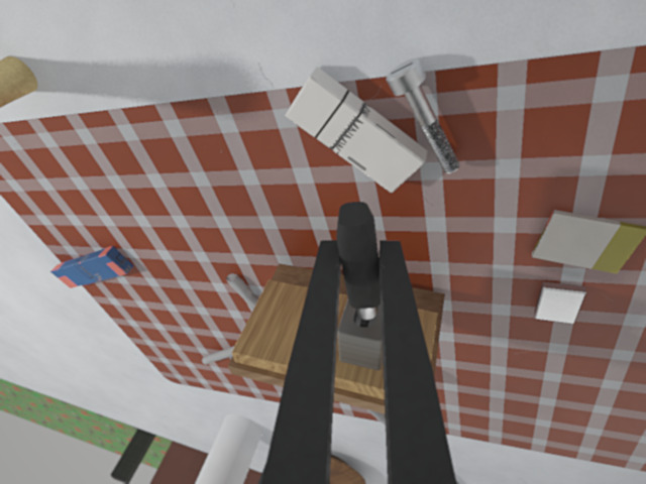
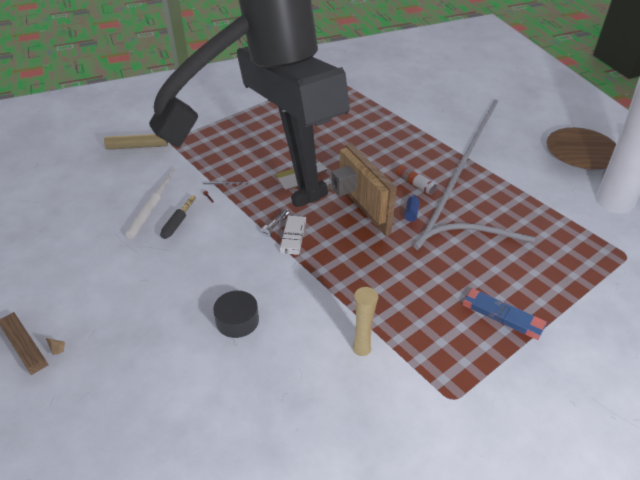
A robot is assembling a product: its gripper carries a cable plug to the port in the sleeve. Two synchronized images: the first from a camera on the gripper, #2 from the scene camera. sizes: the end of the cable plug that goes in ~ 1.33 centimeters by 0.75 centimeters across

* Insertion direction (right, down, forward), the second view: [0.88, -0.33, 0.34]
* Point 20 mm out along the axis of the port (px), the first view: (366, 279)
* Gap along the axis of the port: 5 mm
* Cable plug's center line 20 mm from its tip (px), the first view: (361, 270)
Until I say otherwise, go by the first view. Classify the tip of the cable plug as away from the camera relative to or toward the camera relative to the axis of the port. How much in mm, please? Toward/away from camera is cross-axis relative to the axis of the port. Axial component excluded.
Toward, 1 mm
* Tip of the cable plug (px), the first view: (367, 305)
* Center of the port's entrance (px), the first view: (365, 312)
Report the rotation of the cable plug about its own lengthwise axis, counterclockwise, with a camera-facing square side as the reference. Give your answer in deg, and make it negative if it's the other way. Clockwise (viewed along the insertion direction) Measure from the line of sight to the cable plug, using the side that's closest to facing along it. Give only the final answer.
-6
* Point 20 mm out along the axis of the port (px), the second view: (318, 189)
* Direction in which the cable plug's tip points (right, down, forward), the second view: [0.83, -0.40, 0.40]
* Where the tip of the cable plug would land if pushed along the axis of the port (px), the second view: (334, 183)
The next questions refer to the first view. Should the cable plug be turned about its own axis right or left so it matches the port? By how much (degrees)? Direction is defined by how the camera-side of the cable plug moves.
Left, 13°
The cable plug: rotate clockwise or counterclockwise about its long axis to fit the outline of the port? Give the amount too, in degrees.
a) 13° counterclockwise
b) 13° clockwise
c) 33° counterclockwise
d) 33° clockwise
b
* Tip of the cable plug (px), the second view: (330, 184)
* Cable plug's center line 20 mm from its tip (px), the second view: (314, 191)
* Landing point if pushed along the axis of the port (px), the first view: (367, 313)
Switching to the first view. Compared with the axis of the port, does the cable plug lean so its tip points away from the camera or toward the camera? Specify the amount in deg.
Toward, 2°
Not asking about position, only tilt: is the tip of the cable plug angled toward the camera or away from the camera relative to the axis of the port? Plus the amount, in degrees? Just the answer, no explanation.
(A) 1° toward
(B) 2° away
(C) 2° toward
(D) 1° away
C
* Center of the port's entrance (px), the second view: (335, 184)
